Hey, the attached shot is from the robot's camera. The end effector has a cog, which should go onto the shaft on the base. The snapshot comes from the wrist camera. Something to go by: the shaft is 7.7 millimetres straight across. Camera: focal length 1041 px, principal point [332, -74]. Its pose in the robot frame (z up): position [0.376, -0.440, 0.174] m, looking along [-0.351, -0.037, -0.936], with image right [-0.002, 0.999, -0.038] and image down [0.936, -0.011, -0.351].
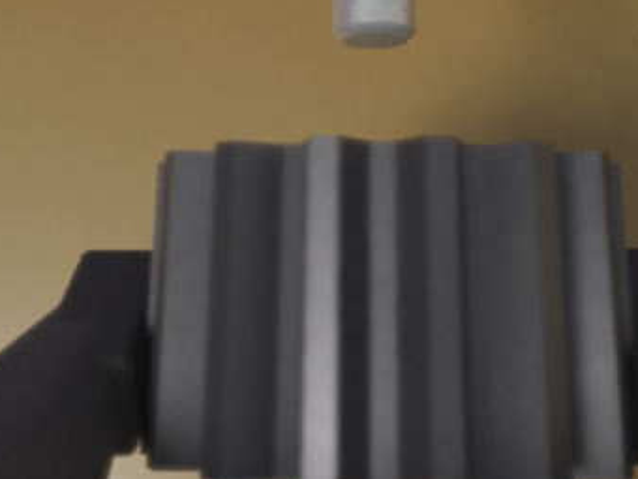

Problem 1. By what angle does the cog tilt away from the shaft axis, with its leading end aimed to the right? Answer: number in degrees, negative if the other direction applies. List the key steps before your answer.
Leading end at [386, 166]
20 mm back along its center line: [387, 418]
If it were straight, that would be at [391, 419]
The difference has a component of 3.4 px to the left
At about 12.41 px/mm, that's 3.4 / 12.41 = 0.3 mm
Its back end leans asin(0.3 / 20) = 1° that way, so its leading end points to the right
=> 1
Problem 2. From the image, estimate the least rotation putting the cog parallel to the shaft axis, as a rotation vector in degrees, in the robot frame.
[0, -1, 1]
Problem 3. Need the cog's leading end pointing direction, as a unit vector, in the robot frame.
[-1.00, 0.01, 0.02]
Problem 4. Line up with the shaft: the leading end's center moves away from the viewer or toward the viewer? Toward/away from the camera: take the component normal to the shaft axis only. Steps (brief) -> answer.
Leading end at [386, 166], shaft at [374, 41]
Gap along the axis ≈ 11.5 mm
Pushed straight on, it lands at [383, 38]
Its miss has a component of 3.0 px toward the viewer
Scale that way ≈ 2.73 px/mm
Offset = 3.0 / 2.73 = 1.1 mm
=> Away
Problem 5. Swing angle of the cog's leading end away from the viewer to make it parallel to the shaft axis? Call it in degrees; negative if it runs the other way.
1
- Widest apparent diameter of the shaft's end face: 66 px
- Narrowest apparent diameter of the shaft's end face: 16 px
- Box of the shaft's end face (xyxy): [341, 32, 407, 49]
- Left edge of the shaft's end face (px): [340, 41]
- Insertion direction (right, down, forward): [0.00, -0.94, 0.35]
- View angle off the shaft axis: 76°
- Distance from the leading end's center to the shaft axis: 1.4 mm
